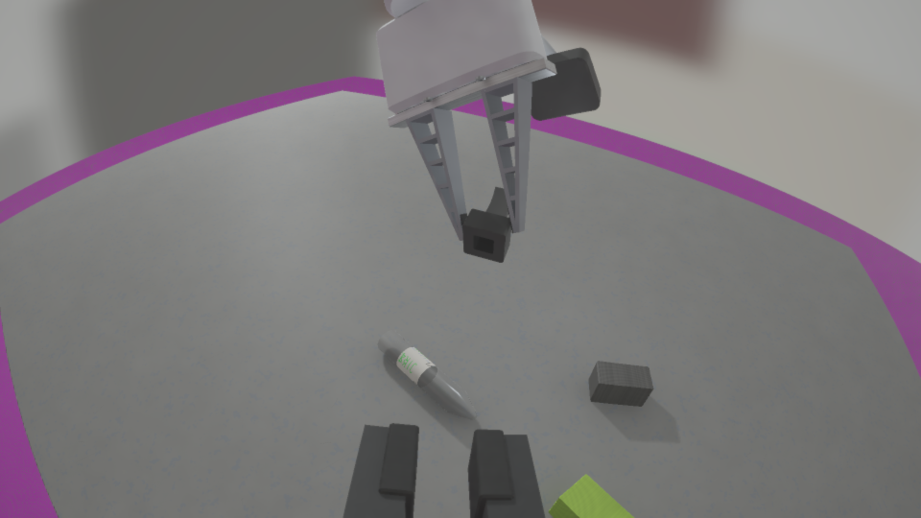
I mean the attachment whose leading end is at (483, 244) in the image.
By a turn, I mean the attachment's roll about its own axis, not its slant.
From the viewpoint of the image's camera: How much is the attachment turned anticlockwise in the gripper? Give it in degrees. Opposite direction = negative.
-30
